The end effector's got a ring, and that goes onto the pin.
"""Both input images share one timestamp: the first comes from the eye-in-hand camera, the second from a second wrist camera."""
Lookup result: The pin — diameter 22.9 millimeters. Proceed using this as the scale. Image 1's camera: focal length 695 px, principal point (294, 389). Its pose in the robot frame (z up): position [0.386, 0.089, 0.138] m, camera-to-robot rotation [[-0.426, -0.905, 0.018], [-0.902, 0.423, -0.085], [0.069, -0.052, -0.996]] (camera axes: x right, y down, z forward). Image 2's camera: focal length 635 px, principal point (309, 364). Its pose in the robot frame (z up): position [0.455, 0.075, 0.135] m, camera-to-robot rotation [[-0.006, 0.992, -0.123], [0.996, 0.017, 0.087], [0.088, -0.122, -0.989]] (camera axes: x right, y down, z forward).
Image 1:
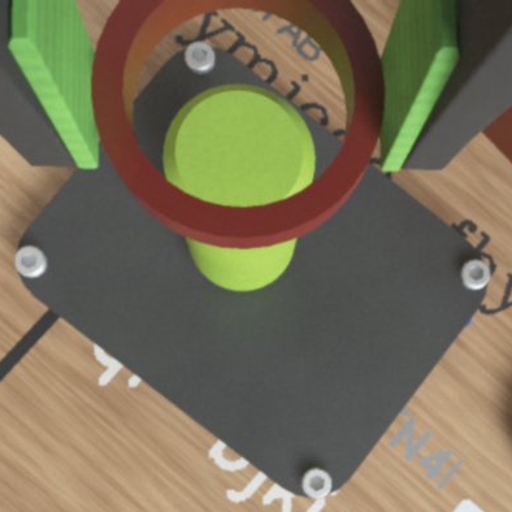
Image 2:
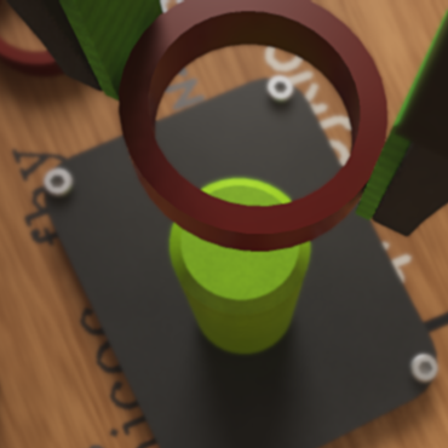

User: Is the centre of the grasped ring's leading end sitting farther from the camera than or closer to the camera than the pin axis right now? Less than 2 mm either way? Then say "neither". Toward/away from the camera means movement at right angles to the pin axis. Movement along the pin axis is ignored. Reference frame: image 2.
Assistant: Farther
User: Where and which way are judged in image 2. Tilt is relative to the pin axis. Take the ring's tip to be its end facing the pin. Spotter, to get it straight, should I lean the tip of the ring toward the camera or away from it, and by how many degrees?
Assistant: Away from the camera, 2°
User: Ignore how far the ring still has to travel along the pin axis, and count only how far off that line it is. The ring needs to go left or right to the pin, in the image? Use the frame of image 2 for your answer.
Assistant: Left
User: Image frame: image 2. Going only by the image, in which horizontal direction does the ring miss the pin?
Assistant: Rightward
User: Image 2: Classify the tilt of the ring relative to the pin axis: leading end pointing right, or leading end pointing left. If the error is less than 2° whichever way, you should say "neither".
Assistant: neither
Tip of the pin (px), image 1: (239, 152)
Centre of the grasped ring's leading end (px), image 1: (240, 114)
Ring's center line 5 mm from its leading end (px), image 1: (240, 95)
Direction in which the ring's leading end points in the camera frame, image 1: [-0.07, 0.01, 1.00]
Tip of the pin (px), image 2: (240, 241)
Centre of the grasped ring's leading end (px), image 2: (254, 133)
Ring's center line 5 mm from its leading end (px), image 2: (256, 110)
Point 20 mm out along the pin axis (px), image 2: (237, 193)
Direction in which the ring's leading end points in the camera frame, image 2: [-0.11, 0.16, 0.98]
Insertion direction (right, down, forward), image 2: [-0.09, 0.12, 0.99]
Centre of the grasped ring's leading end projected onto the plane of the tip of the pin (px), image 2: (254, 209)
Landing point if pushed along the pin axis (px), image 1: (242, 191)
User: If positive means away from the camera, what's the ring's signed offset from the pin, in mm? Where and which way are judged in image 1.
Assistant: -6 mm
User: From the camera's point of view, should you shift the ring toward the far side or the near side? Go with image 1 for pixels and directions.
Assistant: The far side
